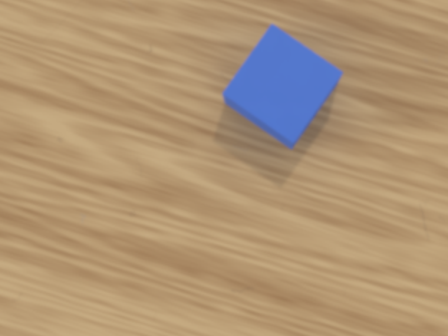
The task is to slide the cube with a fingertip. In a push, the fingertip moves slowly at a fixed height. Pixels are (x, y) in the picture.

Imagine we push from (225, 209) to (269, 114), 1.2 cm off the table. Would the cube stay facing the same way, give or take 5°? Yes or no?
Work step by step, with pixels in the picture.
In the picture, it goes mostly up.
The center of mass is at (282, 88).
The push's line passes through the center of mass.
Pushing up, through the center of mass, slides it with almost no turn.
Answer: Yes
